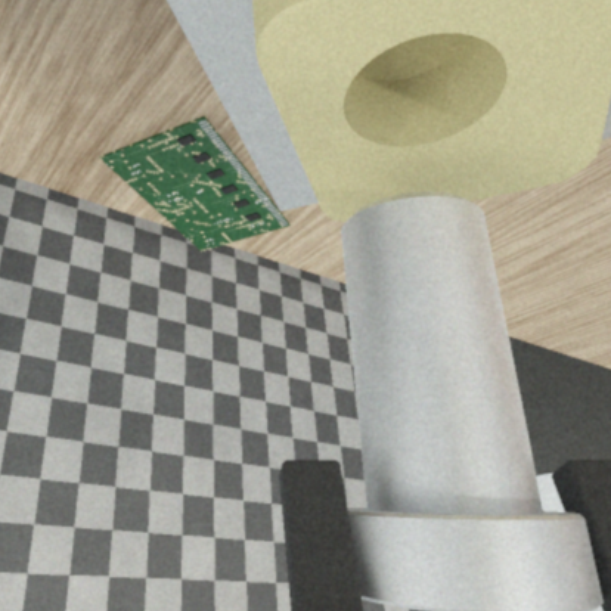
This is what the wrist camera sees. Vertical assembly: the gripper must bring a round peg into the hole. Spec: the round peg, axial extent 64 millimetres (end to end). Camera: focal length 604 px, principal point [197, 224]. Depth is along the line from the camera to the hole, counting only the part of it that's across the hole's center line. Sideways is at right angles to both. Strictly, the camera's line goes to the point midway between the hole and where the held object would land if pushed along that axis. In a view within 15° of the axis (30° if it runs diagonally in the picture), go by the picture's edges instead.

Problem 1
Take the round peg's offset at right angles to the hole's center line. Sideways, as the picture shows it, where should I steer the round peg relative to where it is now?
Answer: Further right
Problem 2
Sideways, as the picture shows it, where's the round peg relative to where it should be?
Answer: Too far left
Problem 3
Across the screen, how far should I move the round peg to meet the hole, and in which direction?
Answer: 7.3 mm to the right
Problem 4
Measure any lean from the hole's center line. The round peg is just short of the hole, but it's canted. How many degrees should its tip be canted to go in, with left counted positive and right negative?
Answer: +4°
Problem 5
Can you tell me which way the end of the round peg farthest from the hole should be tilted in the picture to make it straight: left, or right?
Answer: Right
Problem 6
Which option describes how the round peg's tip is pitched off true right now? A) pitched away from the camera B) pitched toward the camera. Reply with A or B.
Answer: B
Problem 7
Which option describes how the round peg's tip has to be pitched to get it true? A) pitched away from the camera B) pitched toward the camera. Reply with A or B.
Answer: A
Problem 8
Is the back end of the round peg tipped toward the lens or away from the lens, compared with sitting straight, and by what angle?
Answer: Away from the lens, 9°
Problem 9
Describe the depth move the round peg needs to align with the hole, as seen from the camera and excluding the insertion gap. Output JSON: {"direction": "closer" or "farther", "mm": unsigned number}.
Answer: {"direction": "closer", "mm": 20.3}
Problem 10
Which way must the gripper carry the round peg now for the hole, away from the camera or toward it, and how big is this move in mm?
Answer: Toward the camera, 20.3 mm.
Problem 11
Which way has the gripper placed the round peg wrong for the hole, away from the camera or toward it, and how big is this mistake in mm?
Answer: Away from the camera, 20.3 mm.
